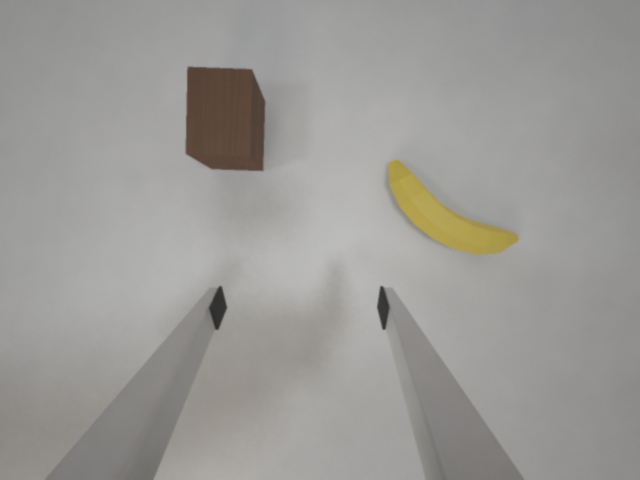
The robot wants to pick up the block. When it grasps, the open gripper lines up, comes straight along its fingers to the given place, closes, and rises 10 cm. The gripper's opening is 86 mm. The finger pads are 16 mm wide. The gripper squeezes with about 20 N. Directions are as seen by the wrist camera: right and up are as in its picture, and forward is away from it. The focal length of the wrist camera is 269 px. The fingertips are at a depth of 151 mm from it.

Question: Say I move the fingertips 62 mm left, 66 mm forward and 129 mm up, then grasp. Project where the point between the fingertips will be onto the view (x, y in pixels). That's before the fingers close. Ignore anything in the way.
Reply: (230, 119)

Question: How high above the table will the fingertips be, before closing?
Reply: 29 mm

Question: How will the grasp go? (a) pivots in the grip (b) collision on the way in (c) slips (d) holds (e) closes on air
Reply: d

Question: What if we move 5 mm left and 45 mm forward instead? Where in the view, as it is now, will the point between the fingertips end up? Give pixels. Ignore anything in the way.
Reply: (299, 283)

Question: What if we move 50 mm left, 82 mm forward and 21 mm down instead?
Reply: (250, 301)

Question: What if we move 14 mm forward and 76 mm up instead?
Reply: (303, 167)

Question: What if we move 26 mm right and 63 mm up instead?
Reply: (348, 184)

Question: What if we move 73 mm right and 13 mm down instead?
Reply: (432, 320)

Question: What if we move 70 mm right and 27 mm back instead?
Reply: (450, 309)

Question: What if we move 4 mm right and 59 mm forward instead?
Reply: (312, 280)

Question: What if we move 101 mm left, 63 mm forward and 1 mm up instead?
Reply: (179, 278)
